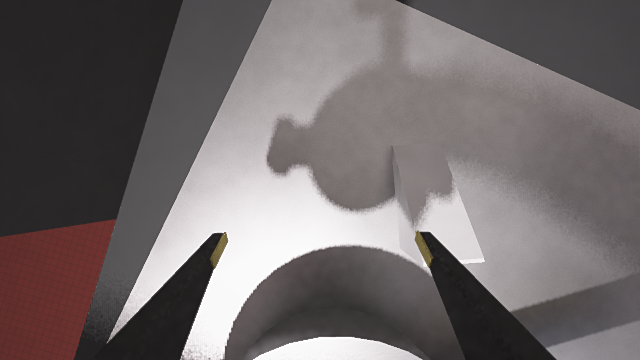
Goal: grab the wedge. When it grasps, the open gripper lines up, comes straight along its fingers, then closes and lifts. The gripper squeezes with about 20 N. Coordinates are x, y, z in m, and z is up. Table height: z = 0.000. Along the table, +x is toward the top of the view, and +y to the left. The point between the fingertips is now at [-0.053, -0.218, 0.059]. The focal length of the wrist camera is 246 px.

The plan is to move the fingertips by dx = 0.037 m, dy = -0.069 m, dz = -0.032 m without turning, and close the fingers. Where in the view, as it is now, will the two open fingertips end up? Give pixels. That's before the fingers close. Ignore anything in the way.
[366, 161] and [512, 160]

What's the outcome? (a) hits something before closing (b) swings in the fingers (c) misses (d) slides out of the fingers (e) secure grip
c

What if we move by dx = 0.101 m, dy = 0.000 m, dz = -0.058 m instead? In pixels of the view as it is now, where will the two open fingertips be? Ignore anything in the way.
[260, 74] and [381, 73]

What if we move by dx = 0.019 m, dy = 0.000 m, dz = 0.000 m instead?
[228, 195] and [414, 193]
